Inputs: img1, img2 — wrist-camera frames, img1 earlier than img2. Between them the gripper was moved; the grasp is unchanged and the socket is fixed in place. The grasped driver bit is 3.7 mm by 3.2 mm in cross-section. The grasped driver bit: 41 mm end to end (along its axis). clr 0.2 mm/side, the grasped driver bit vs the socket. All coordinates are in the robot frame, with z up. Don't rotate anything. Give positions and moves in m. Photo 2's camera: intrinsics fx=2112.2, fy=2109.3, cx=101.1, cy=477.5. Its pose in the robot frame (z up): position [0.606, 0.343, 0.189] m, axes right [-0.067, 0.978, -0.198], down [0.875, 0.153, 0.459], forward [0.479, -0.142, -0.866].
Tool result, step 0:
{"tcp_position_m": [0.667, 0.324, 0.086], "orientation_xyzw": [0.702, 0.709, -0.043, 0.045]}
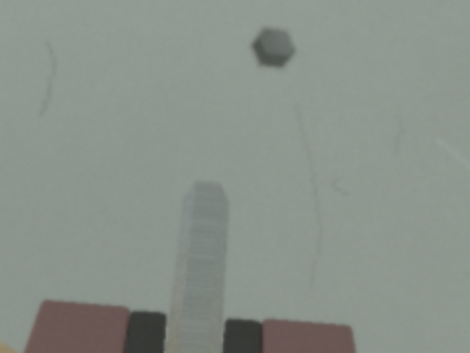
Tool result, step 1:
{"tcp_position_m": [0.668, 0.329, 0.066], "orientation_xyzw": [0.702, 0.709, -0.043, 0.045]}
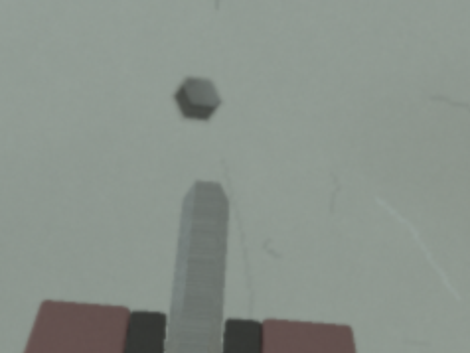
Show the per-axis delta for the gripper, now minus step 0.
[0.001, 0.005, -0.020]
